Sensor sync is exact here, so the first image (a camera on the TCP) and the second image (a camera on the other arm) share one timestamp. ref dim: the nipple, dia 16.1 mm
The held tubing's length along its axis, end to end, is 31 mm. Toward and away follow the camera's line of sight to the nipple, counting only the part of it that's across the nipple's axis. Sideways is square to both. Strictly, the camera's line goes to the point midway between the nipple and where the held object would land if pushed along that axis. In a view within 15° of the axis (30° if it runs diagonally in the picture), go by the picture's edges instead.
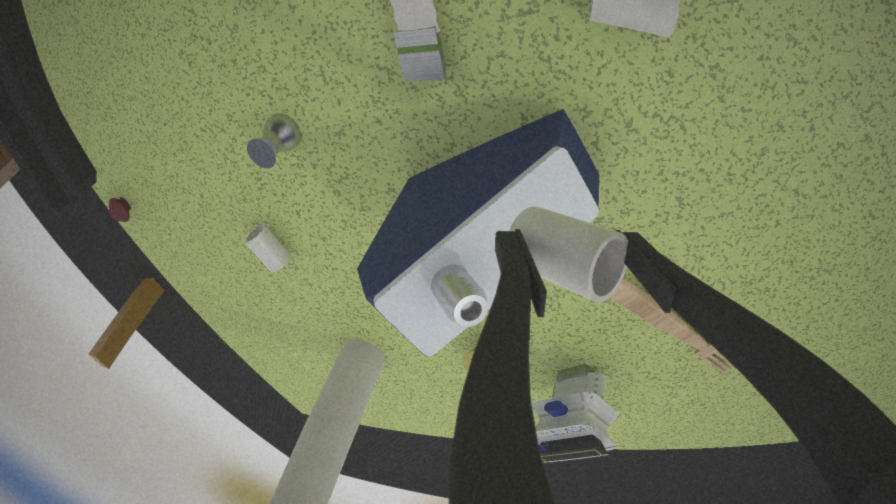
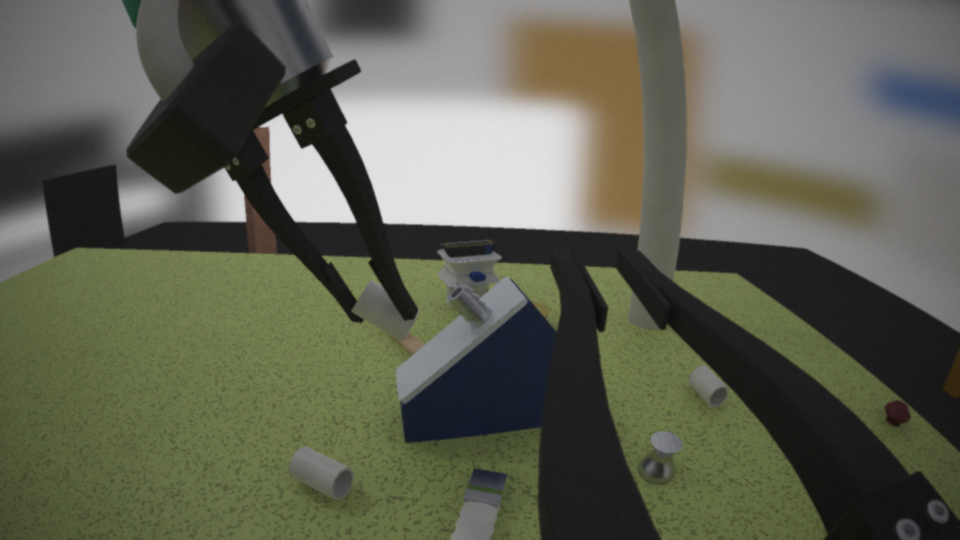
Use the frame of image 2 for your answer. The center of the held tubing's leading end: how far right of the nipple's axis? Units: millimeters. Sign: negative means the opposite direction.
-31.7
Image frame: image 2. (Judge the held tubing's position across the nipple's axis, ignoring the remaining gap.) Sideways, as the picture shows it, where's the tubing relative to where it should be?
Too far left
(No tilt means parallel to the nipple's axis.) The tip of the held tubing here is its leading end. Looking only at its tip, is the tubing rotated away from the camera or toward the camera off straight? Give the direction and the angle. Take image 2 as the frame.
Toward the camera, 14°
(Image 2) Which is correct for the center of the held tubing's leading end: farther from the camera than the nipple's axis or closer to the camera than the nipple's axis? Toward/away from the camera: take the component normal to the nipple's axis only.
closer
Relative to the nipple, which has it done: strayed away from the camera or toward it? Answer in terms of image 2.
toward
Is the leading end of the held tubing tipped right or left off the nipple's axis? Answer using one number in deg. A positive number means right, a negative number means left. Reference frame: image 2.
+13
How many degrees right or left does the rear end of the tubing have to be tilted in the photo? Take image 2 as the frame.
13° right.
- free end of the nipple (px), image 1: (471, 311)
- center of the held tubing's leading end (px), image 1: (528, 237)
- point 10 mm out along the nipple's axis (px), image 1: (481, 325)
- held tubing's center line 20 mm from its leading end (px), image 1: (578, 255)
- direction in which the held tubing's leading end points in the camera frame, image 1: [-0.60, -0.29, 0.75]
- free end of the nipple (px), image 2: (456, 292)
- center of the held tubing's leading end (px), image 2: (409, 325)
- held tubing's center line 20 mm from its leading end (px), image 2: (378, 306)
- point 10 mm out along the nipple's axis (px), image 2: (445, 280)
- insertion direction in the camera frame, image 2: [0.61, 0.69, 0.39]
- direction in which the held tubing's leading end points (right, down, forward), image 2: [0.82, 0.54, 0.19]
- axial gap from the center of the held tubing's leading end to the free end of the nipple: 8.9 mm
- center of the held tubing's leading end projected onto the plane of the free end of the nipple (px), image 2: (420, 336)
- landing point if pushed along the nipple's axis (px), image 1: (516, 228)
